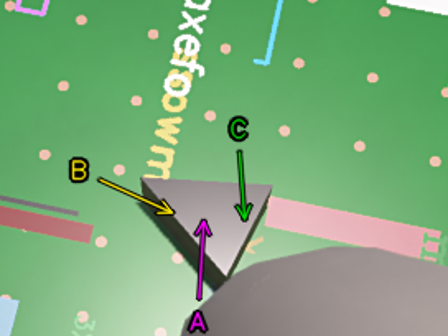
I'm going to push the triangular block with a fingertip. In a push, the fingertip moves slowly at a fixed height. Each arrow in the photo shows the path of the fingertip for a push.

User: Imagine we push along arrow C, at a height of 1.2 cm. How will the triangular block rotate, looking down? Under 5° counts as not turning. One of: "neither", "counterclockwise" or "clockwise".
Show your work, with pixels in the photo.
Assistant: The push goes from (239, 151) to (244, 218).
In the photo, it goes mostly down.
The center of mass is at (211, 223). Projected to the push's height, it's at (211, 228).
The push's line passes right of the center of mass.
Pushing down, right of the center of mass, turns it clockwise.
Answer: clockwise
